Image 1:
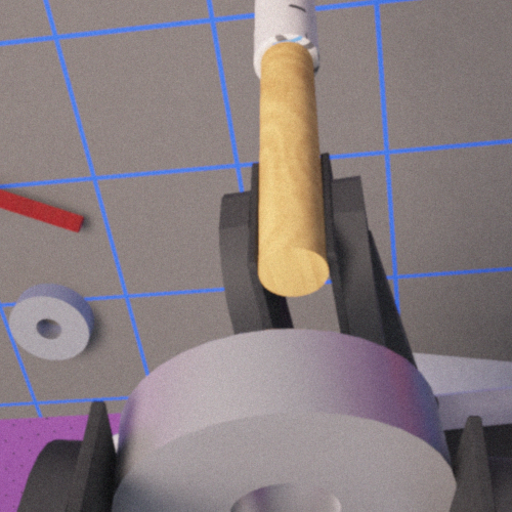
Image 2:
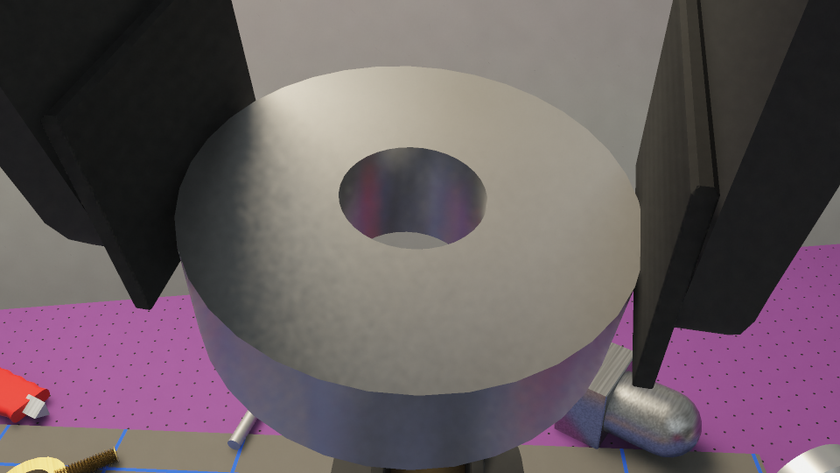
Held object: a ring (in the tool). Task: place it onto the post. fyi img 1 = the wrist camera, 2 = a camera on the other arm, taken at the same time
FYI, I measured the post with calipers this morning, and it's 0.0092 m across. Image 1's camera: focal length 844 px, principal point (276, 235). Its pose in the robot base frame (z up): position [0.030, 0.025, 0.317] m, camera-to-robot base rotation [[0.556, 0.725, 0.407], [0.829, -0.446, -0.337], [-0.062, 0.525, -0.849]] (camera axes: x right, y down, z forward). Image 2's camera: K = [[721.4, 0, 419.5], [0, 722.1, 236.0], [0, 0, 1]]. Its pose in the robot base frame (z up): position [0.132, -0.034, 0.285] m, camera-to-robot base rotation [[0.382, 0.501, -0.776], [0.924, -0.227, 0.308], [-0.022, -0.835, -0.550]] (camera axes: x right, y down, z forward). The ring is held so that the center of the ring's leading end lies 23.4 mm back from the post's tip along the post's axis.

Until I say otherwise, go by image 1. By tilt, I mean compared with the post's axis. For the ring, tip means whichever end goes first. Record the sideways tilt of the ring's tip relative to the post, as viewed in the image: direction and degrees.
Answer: Left, 3°
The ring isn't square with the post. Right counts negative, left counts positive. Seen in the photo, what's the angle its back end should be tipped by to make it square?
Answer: 3°
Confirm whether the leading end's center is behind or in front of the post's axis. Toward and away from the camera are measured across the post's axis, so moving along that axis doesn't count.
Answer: Behind
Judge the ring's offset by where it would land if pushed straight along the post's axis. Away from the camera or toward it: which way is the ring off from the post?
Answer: away
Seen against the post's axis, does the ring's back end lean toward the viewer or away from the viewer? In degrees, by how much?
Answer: 0°
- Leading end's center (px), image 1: (279, 430)
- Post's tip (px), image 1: (293, 272)
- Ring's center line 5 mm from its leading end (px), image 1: (282, 469)
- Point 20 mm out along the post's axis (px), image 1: (297, 399)
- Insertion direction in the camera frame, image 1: [-0.01, -0.69, 0.72]
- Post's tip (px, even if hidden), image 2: (429, 413)
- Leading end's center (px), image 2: (407, 279)
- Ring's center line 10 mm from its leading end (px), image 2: (413, 194)
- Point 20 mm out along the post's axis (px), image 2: (432, 299)
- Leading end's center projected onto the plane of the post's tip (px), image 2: (408, 417)
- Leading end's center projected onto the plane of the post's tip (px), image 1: (277, 278)
